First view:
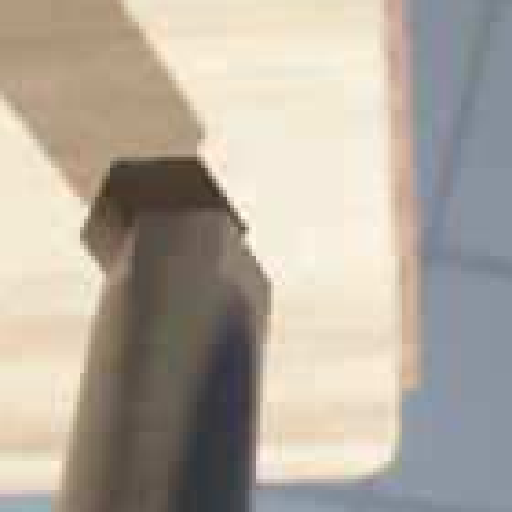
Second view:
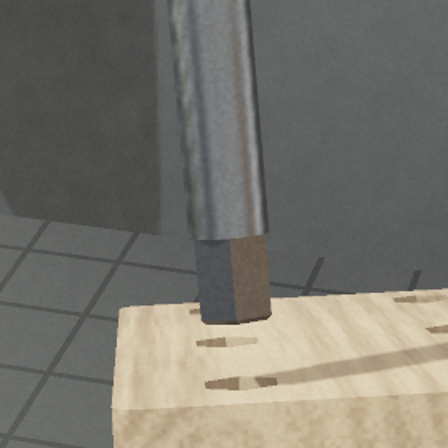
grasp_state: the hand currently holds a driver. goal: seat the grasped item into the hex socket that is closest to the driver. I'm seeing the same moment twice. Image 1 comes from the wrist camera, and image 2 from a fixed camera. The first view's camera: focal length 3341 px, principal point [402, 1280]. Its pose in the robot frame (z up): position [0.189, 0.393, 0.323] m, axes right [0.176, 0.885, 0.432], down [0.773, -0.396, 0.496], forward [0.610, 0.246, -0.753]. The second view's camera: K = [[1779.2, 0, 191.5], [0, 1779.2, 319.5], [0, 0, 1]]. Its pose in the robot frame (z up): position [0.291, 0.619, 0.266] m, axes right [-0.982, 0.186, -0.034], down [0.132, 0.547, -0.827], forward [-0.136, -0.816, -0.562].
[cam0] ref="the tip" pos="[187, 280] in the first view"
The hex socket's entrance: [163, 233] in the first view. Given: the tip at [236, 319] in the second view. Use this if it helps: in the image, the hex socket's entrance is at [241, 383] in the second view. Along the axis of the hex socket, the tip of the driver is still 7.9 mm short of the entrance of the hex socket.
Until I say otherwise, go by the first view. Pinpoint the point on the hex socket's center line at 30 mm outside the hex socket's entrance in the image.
[122, 420]
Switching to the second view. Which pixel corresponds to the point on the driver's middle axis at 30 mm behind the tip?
[213, 60]
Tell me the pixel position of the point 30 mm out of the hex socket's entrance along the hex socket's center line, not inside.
[228, 128]
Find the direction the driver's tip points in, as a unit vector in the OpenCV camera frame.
[0.09, 0.98, 0.15]
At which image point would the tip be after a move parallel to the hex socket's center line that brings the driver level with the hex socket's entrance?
[239, 386]
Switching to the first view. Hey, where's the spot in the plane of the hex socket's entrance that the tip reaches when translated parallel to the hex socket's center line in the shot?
[196, 236]
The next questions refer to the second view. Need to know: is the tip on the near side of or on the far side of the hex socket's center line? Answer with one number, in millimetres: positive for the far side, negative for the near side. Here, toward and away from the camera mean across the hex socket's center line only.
-1.9
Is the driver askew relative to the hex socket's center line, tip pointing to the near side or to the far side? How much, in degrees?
Far side, 1°
